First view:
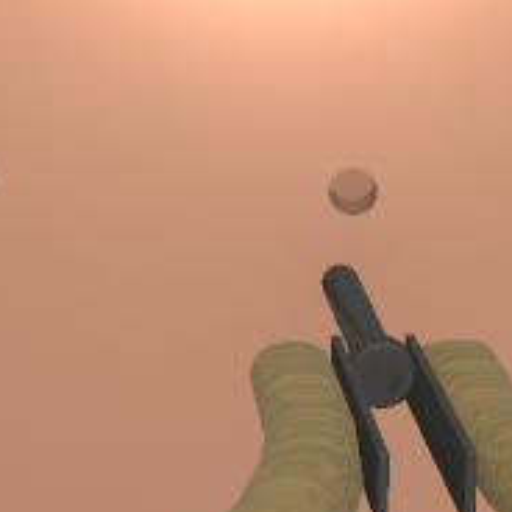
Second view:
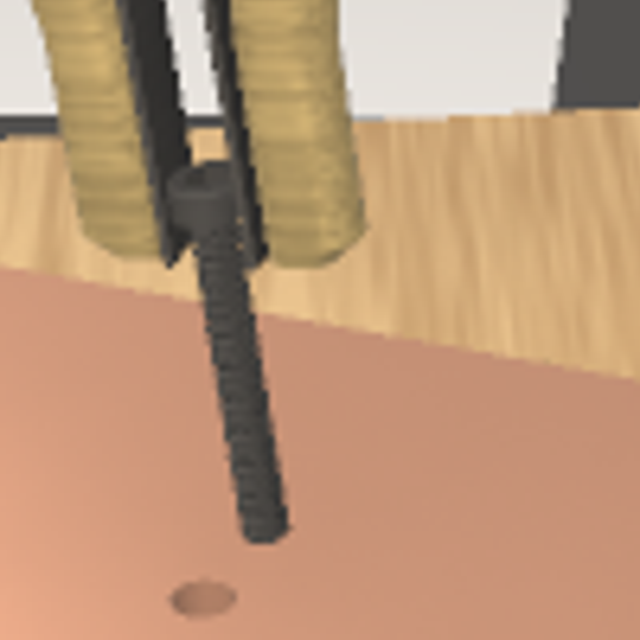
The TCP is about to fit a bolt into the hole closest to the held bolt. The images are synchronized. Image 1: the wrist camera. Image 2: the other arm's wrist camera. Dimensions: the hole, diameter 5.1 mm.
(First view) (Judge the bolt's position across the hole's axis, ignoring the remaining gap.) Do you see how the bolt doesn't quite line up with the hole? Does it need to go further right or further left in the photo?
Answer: It needs to go further right.
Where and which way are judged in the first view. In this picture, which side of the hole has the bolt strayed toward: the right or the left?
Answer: It has strayed toward the left.
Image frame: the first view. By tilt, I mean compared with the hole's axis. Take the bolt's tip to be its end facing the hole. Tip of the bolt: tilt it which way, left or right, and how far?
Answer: 6° to the right
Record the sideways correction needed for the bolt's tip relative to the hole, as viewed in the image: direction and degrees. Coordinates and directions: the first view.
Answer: Right, 6°
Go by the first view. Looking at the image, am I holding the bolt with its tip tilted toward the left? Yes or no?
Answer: Yes
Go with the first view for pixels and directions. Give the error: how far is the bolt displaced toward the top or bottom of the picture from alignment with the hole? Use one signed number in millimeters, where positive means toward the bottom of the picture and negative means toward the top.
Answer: +9.6 mm
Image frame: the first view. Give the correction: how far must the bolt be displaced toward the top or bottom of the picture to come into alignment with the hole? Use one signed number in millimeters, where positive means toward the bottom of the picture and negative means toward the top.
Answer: -9.6 mm
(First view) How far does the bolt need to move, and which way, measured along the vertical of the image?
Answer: 9.6 mm toward the top
